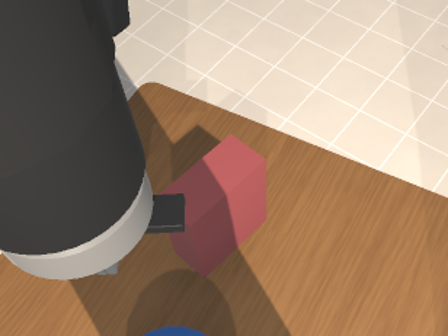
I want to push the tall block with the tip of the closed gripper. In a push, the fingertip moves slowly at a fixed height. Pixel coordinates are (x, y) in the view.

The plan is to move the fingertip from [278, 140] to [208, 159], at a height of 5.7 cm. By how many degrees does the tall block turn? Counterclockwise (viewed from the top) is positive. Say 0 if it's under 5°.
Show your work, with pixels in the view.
In the view, it goes mostly left.
The center of mass is at [217, 209]. Projected to the push's height, it's at [214, 193].
The push's line passes above the center of mass.
Pushing left, above the center of mass, turns it counterclockwise.
Answer: 33
